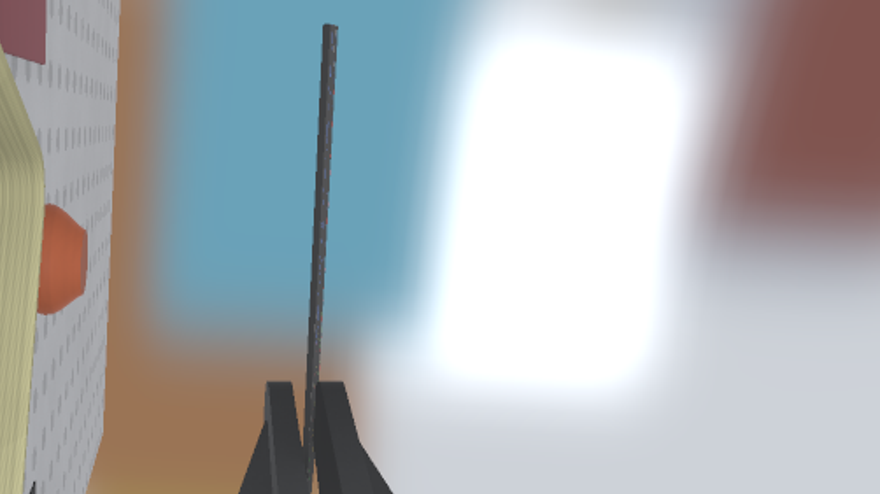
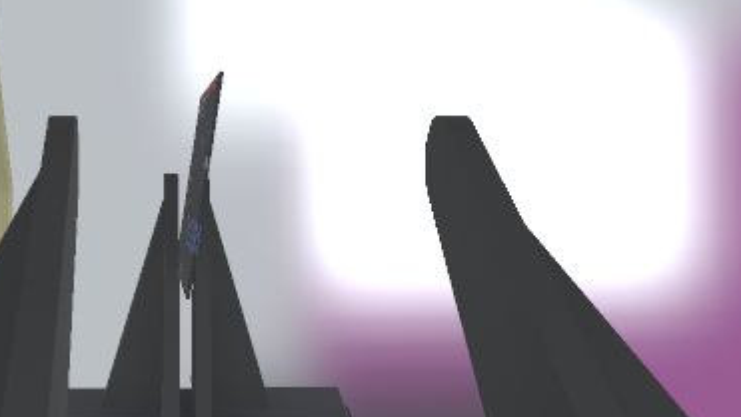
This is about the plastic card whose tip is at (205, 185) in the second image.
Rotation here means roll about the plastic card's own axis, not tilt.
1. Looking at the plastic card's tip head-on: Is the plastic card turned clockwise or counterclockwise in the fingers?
Clockwise

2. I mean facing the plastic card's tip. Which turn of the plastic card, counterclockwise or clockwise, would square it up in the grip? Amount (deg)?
9 degrees counterclockwise
